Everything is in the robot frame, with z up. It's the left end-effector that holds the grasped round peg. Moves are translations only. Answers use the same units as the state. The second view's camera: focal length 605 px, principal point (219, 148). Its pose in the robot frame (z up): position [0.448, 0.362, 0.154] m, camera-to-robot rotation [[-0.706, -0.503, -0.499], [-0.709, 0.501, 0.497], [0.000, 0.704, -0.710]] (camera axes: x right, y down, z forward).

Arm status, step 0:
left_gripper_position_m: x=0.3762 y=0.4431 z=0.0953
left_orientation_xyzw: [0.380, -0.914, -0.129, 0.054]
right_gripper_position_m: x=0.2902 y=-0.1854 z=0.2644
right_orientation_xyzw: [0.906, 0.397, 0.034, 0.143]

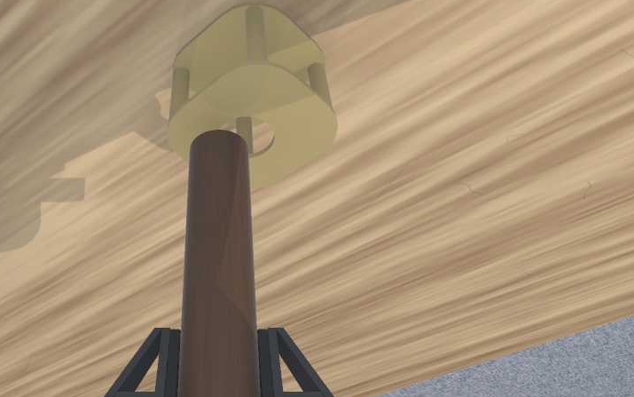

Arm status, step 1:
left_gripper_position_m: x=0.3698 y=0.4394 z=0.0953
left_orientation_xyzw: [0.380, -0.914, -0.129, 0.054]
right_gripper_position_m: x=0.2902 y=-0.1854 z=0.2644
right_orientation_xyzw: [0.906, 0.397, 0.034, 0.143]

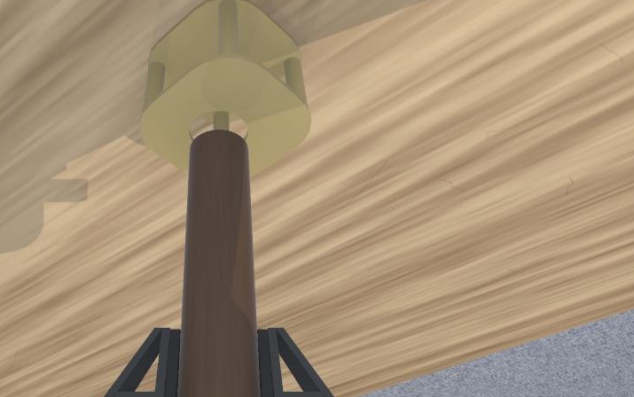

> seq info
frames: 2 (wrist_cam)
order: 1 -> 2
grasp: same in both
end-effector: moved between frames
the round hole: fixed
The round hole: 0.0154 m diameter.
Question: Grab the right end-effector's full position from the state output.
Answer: x=0.2902 y=-0.1854 z=0.2644

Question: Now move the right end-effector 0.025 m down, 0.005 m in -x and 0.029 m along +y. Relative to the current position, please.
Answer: x=-0.0050 y=0.0290 z=-0.0250
